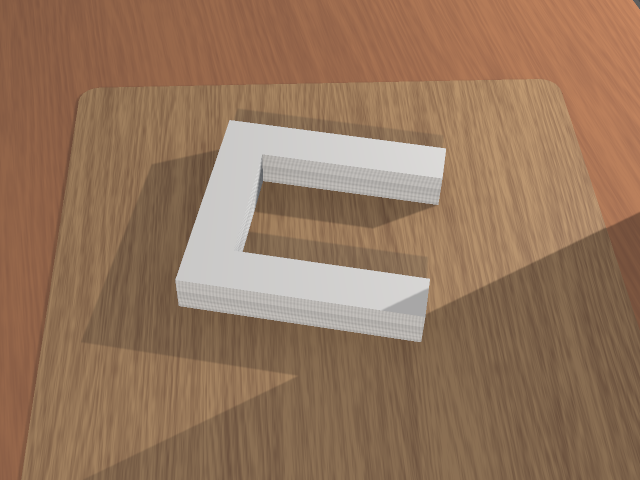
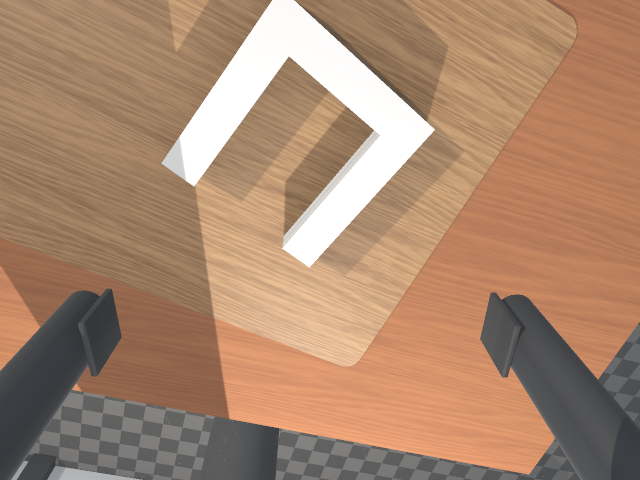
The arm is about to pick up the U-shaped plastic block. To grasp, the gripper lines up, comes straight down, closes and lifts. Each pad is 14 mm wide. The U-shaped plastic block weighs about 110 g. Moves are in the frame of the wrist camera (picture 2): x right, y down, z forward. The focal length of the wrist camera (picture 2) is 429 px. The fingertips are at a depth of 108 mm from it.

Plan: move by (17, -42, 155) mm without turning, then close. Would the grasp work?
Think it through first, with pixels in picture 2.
Open fingertips: (265, 200) and (415, 202)
Their height above the table: 11 mm
Way in: clear.
The fingers overlap it by 7 mm from their tips.
Width at the pads: 37 mm
Once gripped, the pads press on it head-on.
Weight: about 110 g
Center of mass: (308, 129), 47 mm horizontally from the middle of where it's gripped
The pads can hold that.
Answer: Yes.

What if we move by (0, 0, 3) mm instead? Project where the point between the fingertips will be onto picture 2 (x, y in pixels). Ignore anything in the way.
(303, 312)
